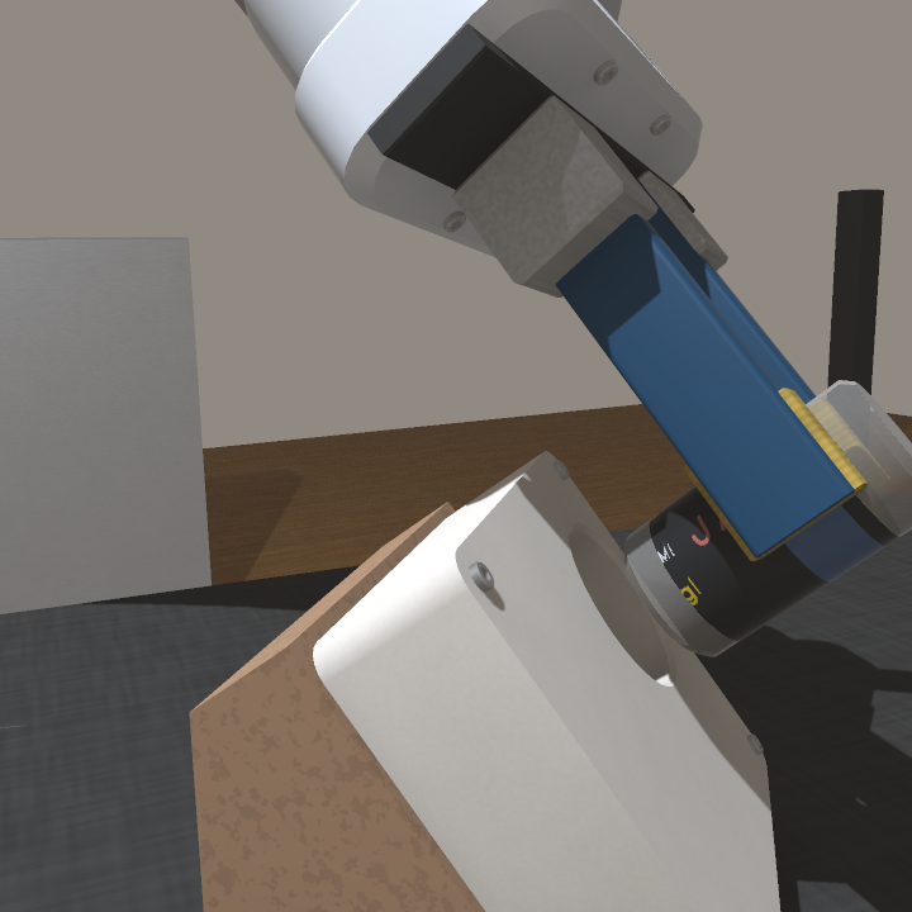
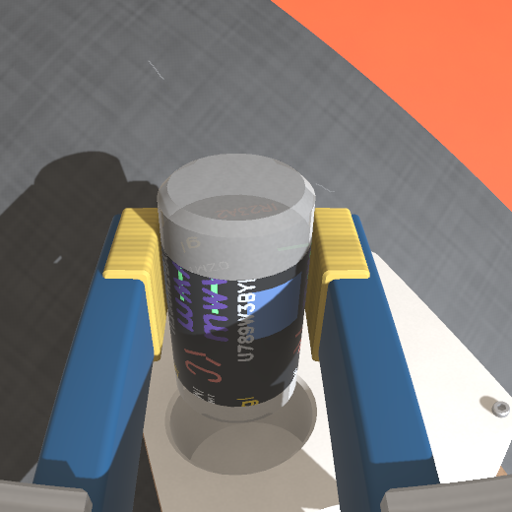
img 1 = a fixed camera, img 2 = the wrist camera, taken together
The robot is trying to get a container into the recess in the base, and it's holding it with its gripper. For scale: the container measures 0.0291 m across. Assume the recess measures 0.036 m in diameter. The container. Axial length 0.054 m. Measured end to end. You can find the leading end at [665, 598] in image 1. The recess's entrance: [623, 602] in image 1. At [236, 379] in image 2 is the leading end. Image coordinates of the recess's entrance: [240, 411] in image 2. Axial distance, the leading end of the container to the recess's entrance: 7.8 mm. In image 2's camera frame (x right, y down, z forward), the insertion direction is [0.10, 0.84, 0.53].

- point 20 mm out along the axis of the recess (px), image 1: [707, 551]
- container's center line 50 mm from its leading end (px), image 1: [880, 450]
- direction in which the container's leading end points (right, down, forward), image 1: [-0.70, 0.60, 0.39]
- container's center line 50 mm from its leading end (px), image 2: [236, 202]
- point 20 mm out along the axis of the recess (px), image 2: [231, 354]
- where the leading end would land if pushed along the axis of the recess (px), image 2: [239, 400]
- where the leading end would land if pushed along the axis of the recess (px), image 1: [633, 618]

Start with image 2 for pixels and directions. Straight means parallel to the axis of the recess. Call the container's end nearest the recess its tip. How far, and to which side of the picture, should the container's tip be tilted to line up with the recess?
5° to the right

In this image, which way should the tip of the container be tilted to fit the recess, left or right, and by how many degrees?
Right, 5 degrees

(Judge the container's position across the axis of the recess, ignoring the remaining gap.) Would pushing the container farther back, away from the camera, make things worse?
Yes

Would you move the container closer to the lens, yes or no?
Yes

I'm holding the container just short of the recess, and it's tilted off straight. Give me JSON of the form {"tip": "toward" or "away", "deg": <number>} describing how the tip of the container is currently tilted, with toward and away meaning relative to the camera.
{"tip": "away", "deg": 4}

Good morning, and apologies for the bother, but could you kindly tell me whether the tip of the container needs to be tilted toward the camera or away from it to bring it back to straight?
Toward
